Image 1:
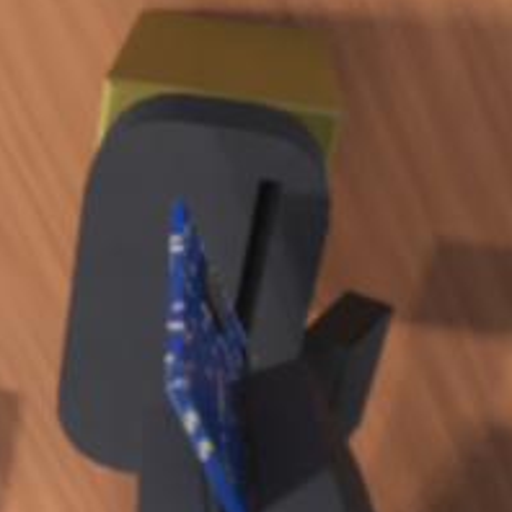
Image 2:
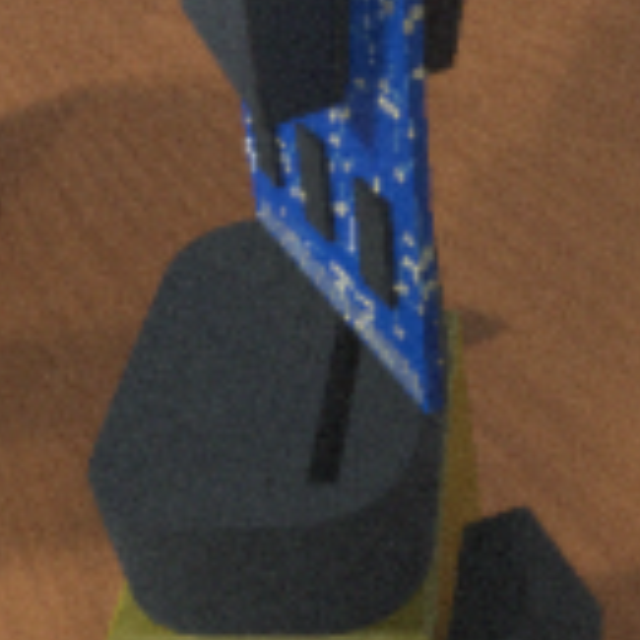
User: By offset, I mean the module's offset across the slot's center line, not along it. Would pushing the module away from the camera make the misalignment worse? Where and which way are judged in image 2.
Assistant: Yes

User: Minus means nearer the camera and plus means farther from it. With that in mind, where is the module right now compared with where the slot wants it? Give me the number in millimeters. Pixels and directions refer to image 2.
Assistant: +1.2 mm

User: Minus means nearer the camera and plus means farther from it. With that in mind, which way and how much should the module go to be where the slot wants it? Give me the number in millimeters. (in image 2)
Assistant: -1.2 mm

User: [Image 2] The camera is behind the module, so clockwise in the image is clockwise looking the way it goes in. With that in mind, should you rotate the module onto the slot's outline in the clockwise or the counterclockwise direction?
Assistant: Rotate it in the clockwise direction.

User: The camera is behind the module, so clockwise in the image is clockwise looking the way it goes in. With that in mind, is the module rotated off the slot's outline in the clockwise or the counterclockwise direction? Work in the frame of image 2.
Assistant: It's rotated off in the counterclockwise direction.

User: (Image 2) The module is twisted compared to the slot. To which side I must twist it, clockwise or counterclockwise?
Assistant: Clockwise

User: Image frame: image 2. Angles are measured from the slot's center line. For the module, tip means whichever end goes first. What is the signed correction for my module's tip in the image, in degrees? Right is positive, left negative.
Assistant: 3°
